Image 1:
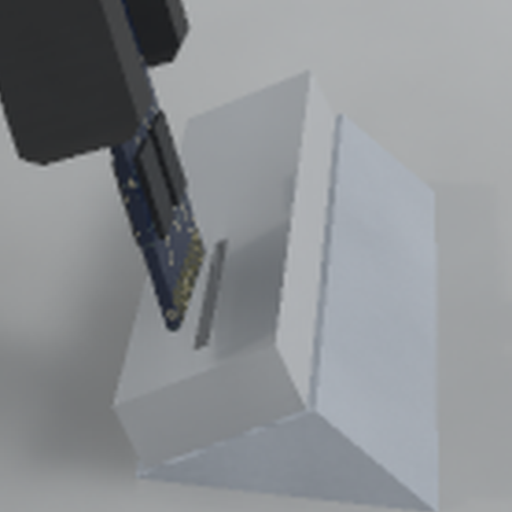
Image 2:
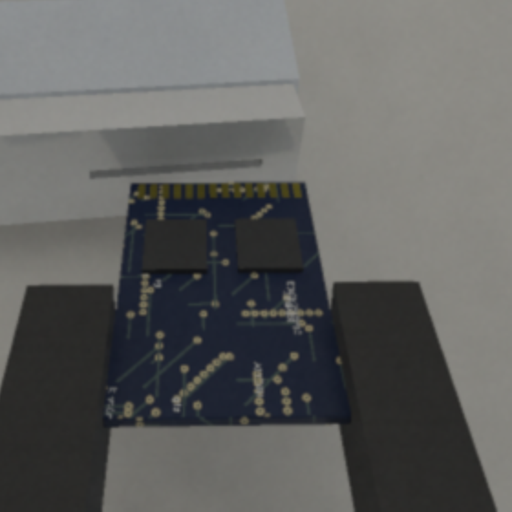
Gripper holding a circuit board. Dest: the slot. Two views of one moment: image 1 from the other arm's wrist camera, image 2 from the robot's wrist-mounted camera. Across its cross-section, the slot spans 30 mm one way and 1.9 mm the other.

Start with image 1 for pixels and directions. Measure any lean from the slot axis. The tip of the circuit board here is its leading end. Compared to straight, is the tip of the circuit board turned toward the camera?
Yes
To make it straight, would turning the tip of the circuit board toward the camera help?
No
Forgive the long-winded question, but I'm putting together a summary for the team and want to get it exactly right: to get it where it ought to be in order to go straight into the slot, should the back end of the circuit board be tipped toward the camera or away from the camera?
Toward
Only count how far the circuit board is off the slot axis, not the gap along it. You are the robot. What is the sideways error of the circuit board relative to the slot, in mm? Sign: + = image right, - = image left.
-3 mm
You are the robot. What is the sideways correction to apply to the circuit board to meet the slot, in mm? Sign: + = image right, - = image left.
+3 mm
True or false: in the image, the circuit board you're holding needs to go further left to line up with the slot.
False
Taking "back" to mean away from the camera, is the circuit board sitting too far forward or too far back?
too far forward
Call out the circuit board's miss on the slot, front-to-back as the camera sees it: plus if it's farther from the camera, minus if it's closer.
-6 mm
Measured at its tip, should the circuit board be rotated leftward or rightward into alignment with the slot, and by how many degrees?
Rightward, 9°
